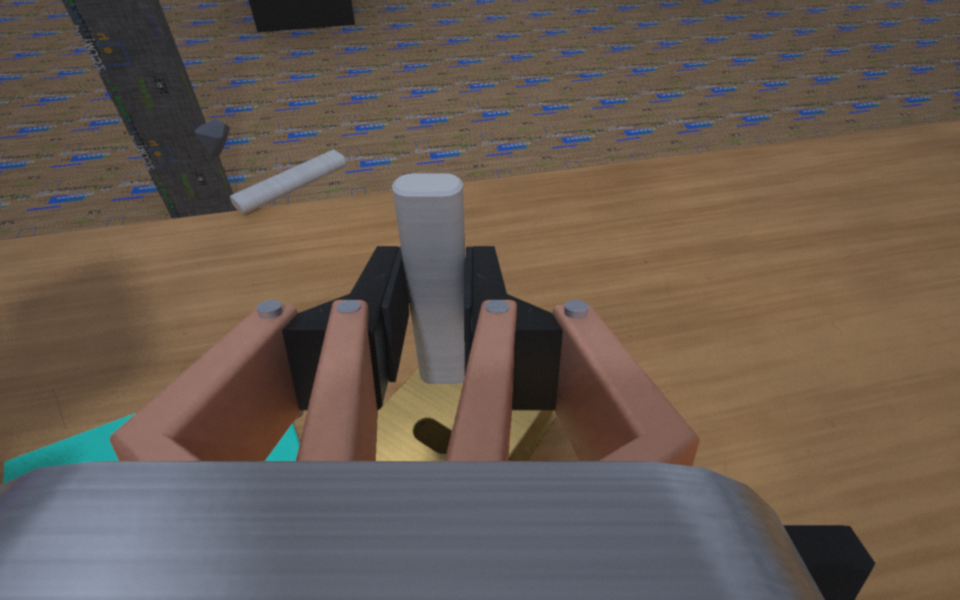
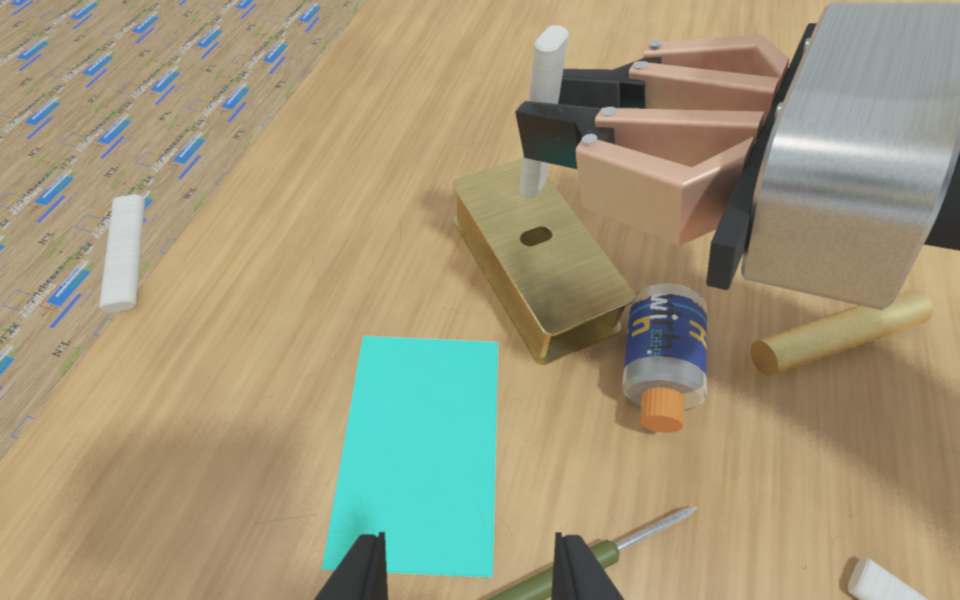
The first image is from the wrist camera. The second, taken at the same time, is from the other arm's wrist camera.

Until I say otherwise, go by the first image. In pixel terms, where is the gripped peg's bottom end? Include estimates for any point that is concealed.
(444, 374)
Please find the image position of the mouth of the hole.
(434, 435)
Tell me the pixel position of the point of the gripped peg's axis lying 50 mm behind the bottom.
(433, 250)
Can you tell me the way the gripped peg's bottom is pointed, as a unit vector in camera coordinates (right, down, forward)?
[0.01, 0.70, 0.72]
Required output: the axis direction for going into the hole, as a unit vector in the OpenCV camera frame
[0.00, 0.69, 0.72]
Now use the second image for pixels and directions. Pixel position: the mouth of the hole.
(536, 236)
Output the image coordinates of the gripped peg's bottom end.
(532, 187)
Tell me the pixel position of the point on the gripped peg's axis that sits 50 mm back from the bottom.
(545, 87)
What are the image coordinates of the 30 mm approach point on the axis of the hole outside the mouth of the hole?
(544, 189)
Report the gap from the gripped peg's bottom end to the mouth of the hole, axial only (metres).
0.0246 m
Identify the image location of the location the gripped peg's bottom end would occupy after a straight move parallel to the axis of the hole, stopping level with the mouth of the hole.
(527, 224)
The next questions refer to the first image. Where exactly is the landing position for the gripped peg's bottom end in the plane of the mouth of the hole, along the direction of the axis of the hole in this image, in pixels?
(447, 417)
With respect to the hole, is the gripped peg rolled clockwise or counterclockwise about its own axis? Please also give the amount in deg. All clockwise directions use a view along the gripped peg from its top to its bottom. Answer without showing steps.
counterclockwise, 35°
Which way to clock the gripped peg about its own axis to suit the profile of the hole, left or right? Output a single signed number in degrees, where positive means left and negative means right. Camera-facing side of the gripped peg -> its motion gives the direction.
35
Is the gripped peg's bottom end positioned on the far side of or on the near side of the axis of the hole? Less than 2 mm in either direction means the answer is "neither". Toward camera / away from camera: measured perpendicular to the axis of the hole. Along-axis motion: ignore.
far side
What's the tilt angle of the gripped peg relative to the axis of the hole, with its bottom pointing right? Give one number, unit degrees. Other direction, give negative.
1
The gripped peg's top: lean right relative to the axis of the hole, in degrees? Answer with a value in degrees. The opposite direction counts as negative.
-1
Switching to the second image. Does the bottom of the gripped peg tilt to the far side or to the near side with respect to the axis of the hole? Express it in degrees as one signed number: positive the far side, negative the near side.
1
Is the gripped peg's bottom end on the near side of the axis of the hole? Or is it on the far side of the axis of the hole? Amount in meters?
far side, 0.0060 m
